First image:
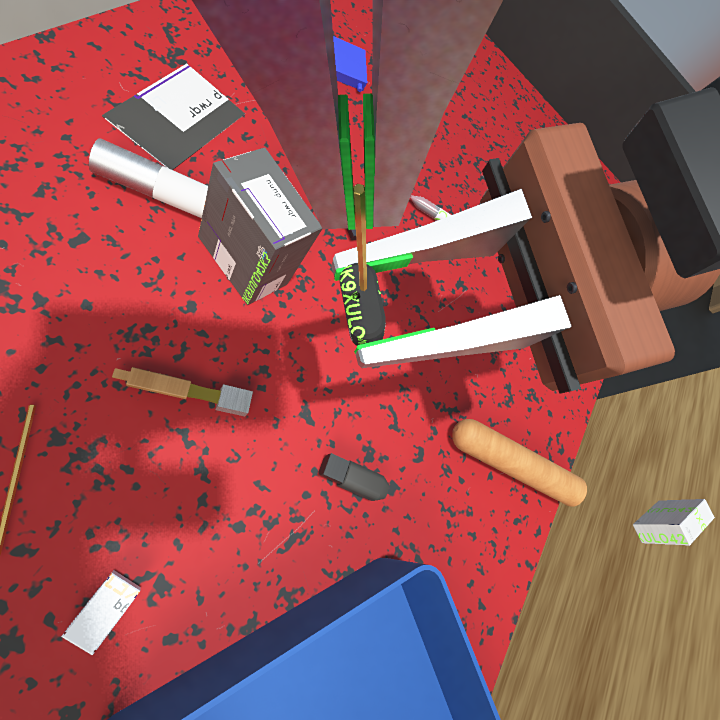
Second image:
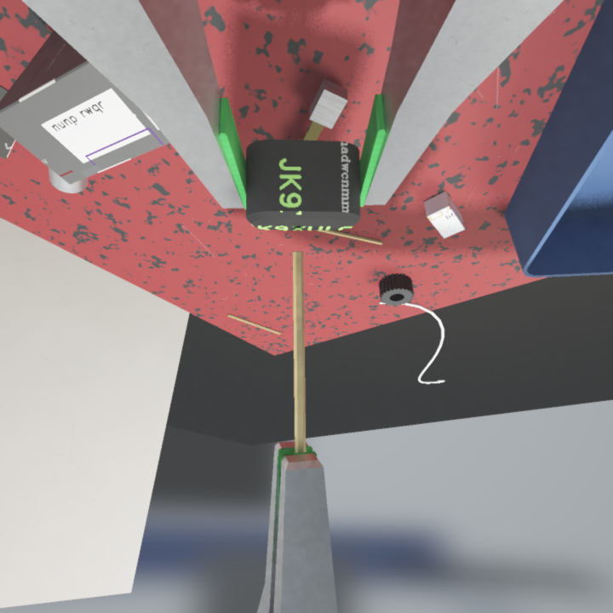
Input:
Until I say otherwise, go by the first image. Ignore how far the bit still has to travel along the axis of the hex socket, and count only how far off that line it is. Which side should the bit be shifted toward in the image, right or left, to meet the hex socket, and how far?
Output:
Left, 3.1 mm

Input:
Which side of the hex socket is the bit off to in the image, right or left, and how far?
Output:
Right, 3.1 mm
